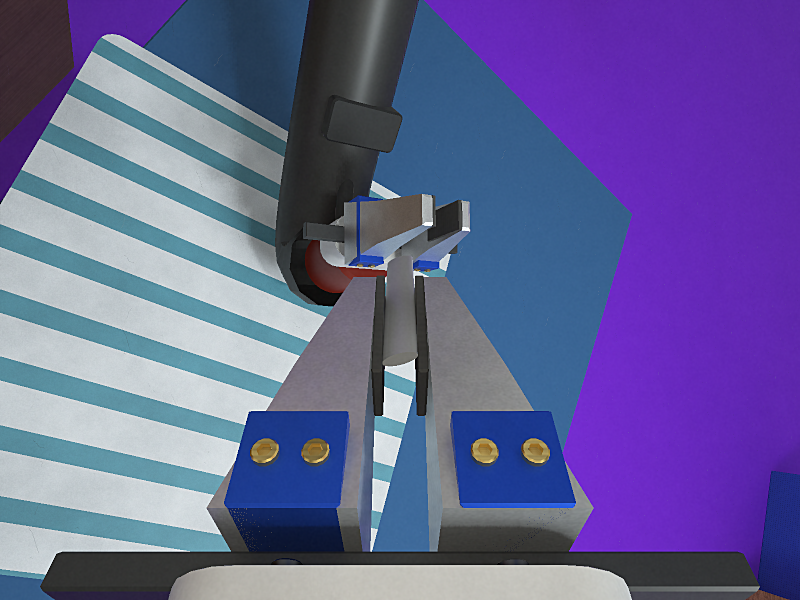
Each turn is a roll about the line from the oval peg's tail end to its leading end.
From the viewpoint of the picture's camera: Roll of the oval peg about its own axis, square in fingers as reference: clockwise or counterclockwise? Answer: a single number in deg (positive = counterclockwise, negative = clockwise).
19
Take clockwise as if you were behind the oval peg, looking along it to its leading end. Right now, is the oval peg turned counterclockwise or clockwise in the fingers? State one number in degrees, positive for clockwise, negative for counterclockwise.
-19
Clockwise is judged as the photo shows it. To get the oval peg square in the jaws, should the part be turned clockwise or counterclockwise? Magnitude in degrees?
19° clockwise
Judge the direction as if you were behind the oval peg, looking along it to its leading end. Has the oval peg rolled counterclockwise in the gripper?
yes
